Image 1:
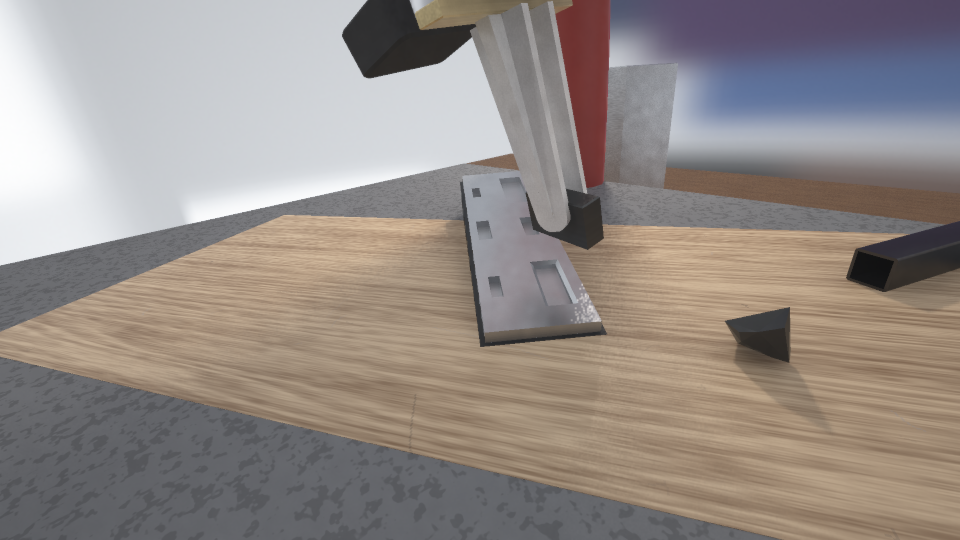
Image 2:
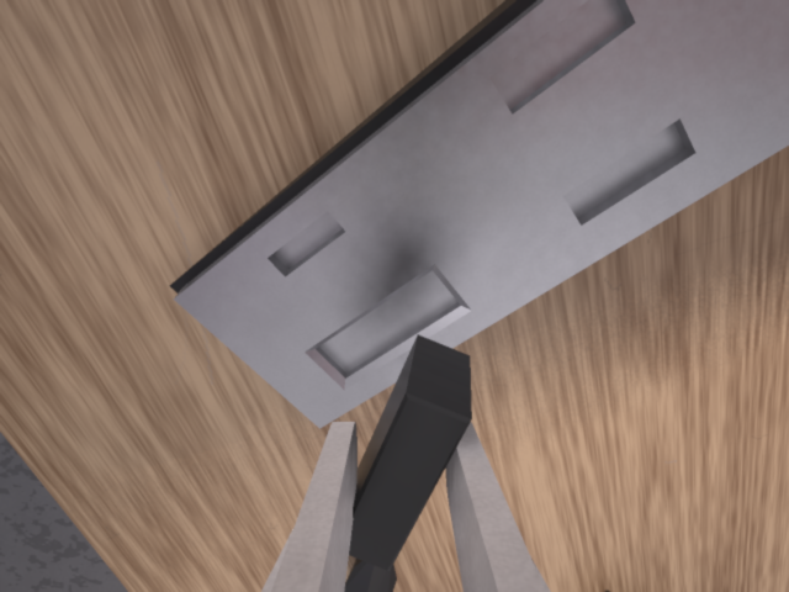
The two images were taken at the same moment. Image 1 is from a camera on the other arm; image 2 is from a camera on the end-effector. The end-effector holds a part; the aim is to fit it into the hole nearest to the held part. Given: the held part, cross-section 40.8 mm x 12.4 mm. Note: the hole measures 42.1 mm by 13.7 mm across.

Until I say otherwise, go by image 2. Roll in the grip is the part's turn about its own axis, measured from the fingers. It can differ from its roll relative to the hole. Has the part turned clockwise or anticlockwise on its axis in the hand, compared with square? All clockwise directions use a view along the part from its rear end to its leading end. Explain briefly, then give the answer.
Across its leading end, its midline runs from [388, 405] to [431, 423]
Square in the fingers, that would run from [387, 412] to [433, 416]
So it's rolled about 21° clockwise
So: Clockwise
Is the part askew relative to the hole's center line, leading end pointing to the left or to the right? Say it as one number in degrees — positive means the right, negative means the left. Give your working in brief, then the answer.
Leading end at [410, 414]
20 mm back along its center line: [400, 472]
If it were straight, that would be at [412, 484]
The difference has a component of 12.8 px to the left
At about 5.03 px/mm, that's 12.8 / 5.03 = 2.5 mm
Its rear end leans asin(2.5 / 20) = 7° that way, so its leading end points to the right
So: +7
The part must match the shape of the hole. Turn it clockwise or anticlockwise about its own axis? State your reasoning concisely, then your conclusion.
Across its leading end, its midline runs from [388, 405] to [431, 423]
Matched to the hole, that would run from [396, 397] to [423, 431]
So it's rolled about 32° anticlockwise
So: Clockwise
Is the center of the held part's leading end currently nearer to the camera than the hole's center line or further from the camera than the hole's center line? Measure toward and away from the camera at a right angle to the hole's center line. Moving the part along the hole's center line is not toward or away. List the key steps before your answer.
Image 2: leading end at [410, 414], hole at [386, 331]
Image 1: leading end at [566, 234], hole at [552, 280]
Let g be the gap along the axis, d the offset away from image 2's camera, and s the offset to the right in image 2
s ≈ 6.1 mm
In image 2 it looks 19.3 mm out along the axis: 0.55 g + 0.84 d - 0.03 s = 19.3
In image 1 it looks 25.7 mm out along the axis: 0.83 g - 0.21 d + 0.52 s = 25.7
Solving: g = 28.3 mm, d = 4.7 mm
So: Further
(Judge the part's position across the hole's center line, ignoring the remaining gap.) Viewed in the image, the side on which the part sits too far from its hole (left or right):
Right
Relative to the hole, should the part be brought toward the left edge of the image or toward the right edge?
It should be brought toward the left edge.
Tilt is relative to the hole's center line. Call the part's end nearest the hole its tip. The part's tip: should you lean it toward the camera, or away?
toward
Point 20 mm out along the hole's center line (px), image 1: [553, 251]
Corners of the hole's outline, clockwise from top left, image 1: [533, 263], [555, 261], [573, 301], [548, 303]
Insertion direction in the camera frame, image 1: [0.06, 0.84, 0.54]
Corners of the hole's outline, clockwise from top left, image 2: [314, 353], [432, 273], [461, 309], [345, 382]
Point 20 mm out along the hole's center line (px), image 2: [384, 376]
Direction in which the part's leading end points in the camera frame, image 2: [0.13, -0.35, 0.93]
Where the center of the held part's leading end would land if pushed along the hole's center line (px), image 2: [407, 345]
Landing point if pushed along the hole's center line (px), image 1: [563, 277]
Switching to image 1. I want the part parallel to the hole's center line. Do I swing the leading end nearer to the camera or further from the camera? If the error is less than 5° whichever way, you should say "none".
none
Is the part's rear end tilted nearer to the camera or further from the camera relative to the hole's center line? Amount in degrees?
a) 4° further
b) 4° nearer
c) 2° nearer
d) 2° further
b
